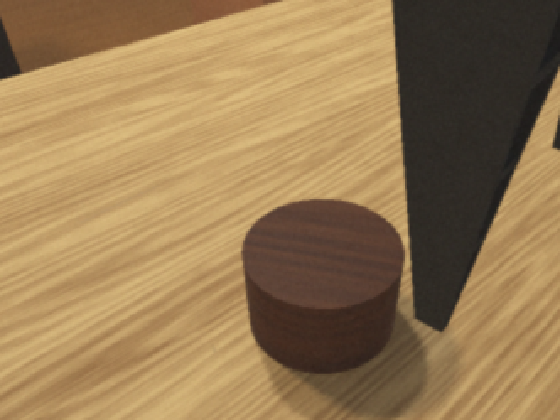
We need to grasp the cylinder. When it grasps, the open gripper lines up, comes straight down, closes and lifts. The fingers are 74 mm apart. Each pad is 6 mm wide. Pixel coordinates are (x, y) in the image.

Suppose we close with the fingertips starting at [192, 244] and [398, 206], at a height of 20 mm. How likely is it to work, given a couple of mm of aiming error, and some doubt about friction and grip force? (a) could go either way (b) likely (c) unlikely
c
